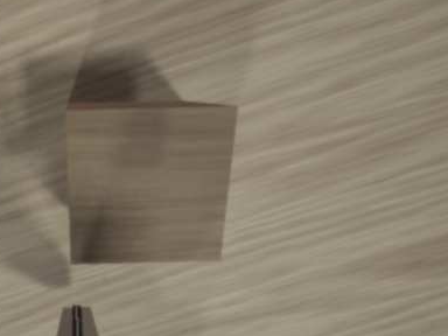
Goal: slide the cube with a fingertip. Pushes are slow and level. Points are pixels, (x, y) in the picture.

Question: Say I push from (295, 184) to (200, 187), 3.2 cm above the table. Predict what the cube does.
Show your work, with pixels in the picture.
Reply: In the picture, it goes mostly left.
The center of mass is at (134, 171). Projected to the push's height, it's at (144, 185).
The push's line passes through the center of mass.
Pushing left, through the center of mass, slides it with almost no turn.
Answer: It slides along with almost no turn.
